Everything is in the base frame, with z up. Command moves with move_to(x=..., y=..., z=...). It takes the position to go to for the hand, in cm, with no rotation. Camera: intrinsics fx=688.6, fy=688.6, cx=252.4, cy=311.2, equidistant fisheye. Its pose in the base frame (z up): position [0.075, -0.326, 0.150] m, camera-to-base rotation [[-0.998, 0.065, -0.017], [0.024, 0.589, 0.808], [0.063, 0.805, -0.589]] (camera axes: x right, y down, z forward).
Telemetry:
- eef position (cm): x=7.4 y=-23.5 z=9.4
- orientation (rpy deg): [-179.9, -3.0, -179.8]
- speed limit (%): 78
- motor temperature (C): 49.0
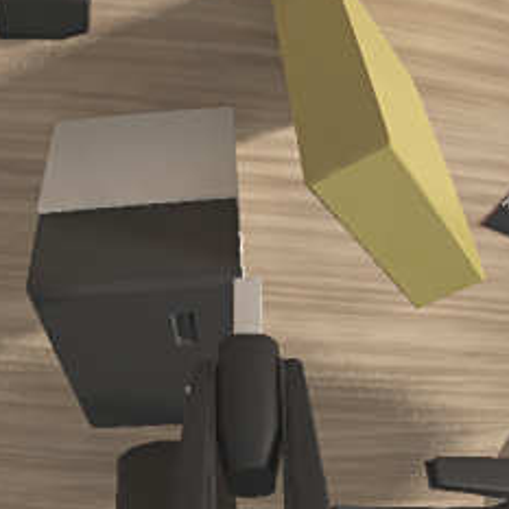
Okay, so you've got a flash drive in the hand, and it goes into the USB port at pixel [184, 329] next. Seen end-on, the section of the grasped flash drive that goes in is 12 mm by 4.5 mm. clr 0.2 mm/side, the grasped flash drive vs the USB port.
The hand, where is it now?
x=7.4 y=-23.5 z=9.4

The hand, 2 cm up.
move_to(x=7.4, y=-23.5, z=11.4)

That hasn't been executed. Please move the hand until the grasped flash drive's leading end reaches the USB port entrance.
move_to(x=8.8, y=-20.1, z=7.6)

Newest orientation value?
[-179.9, -3.0, -179.8]
